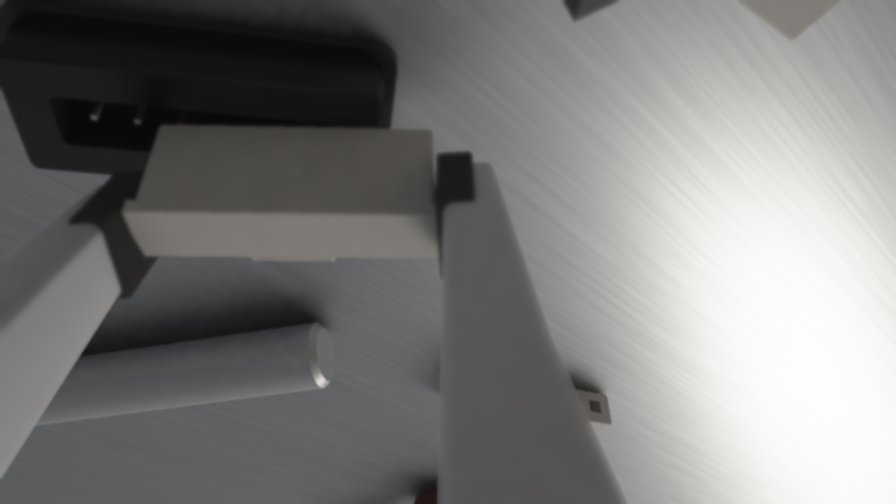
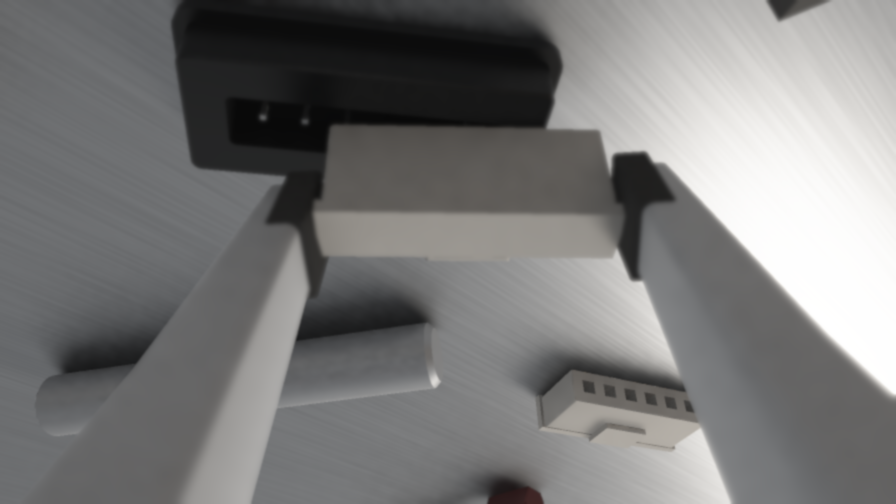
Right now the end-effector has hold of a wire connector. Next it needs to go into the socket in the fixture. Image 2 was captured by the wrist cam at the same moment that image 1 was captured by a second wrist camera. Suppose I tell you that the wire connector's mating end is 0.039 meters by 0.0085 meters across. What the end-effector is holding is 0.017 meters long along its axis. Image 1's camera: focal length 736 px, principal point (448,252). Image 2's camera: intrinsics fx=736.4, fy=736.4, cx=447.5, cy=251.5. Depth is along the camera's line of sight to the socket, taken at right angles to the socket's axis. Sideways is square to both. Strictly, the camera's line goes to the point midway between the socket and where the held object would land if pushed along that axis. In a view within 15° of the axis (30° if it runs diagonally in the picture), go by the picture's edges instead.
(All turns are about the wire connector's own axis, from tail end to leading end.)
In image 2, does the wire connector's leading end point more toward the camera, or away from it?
away
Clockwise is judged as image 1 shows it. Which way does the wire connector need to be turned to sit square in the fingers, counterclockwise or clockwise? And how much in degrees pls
5.8° counterclockwise
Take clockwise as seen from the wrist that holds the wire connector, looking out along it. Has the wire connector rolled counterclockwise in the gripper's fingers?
no
